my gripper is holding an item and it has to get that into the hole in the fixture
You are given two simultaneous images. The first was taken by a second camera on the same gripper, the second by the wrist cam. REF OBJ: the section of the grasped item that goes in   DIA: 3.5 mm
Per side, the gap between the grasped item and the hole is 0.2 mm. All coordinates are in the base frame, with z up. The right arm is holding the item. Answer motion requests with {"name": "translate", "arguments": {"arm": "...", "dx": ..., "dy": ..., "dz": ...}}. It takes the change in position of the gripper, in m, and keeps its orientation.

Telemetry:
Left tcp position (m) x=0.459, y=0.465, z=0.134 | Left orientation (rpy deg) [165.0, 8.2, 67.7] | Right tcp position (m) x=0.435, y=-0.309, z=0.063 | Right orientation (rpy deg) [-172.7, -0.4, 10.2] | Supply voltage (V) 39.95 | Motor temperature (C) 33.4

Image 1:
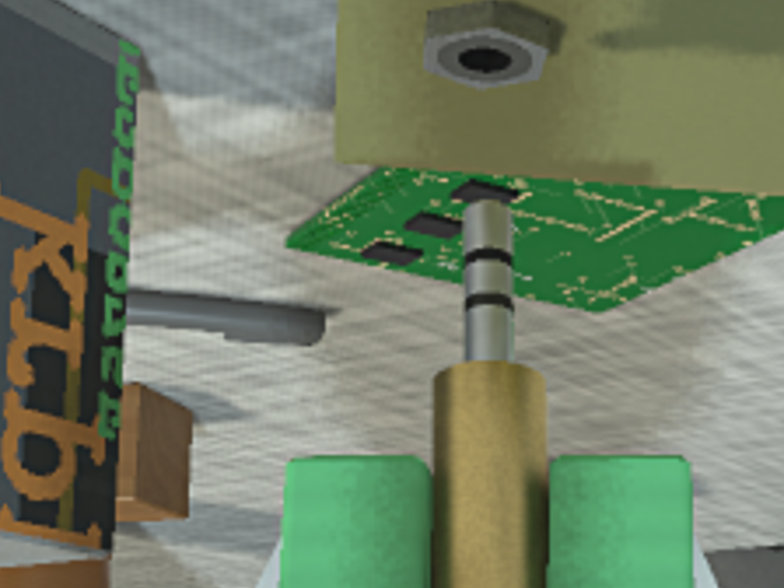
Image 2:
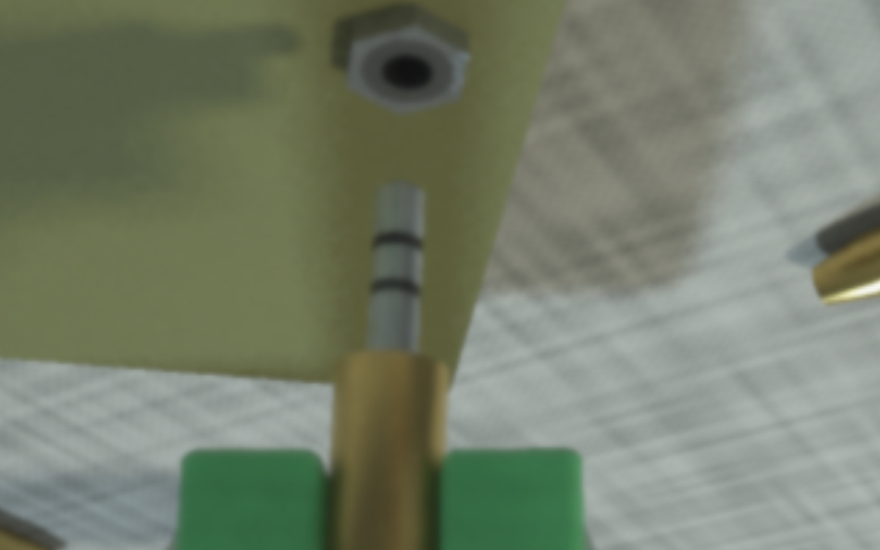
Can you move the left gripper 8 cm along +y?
{"name": "translate", "arguments": {"arm": "left", "dx": 0.000, "dy": 0.080, "dz": 0.000}}

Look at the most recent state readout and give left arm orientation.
[165.0, 8.2, 67.7]
